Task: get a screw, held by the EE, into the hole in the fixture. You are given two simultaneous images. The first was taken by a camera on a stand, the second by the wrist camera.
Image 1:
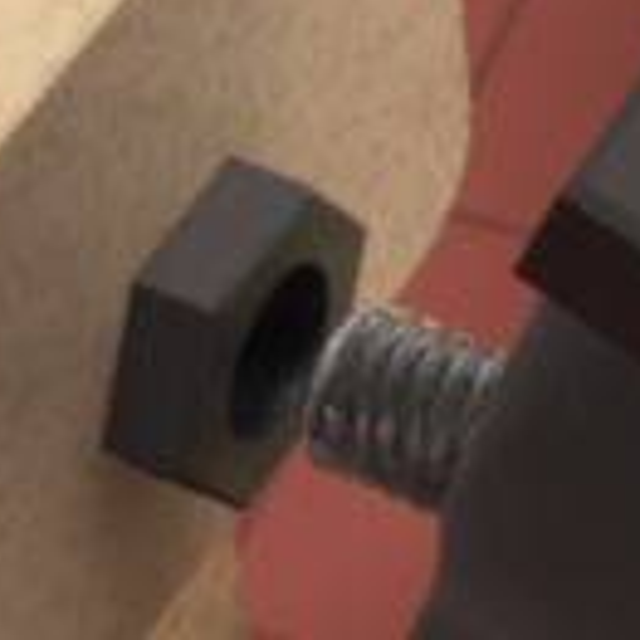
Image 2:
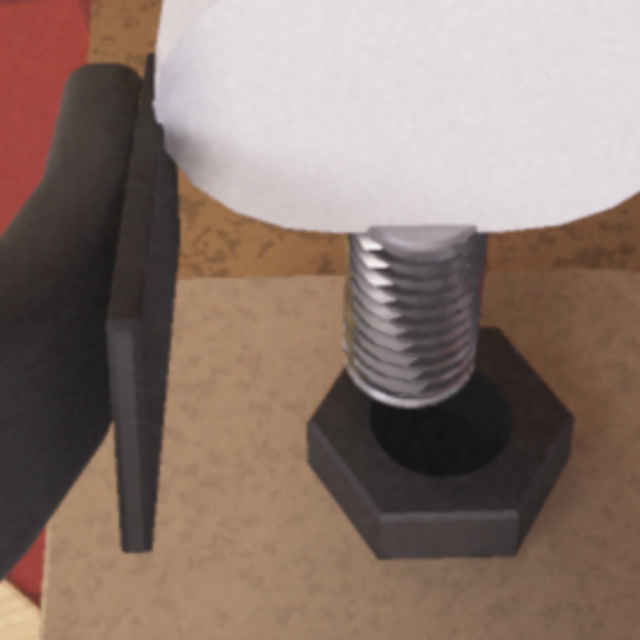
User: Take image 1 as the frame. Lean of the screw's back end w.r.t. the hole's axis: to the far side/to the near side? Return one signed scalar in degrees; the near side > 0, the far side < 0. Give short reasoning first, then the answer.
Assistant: Tip at (345, 382)
10 mm back along its center line: (500, 446)
If it were straight, that would be at (501, 444)
The difference has a component of 0.5 px to the near side
At about 6.39 px/mm, that's 0.5 / 6.39 = 0.1 mm
Its back end leans asin(0.1 / 10) = 1° that way, so its tip points to the far side
Answer: 1

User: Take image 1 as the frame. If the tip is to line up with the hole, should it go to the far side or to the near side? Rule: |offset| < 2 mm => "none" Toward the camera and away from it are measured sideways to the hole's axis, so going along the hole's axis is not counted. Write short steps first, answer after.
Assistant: Image 1: tip at (345, 382), hole at (279, 351)
Image 2: tip at (408, 356), hole at (441, 417)
Let g be the gap along the axis, d the offset away from image 1's camera, and s the offset downward in image 1
s ≈ 0.2 mm
In image 1 it looks 4.0 mm out along the axis: 0.92 g + 0.4 d = 4.0
In image 2 it looks -2.6 mm across the axis (right is positive): -0.65 d + 0.76 s = -2.6
Solving: g = 2.5 mm, d = 4.2 mm
Answer: Near side
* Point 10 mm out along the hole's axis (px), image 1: (437, 414)
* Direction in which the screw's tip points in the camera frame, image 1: [-0.89, -0.28, 0.36]
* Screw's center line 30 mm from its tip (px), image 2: (428, 70)
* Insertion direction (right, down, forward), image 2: [0.02, 0.71, 0.70]
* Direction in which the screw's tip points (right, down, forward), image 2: [0.00, 0.71, 0.70]
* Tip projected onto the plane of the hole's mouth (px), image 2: (408, 376)
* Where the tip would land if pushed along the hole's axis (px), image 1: (306, 366)
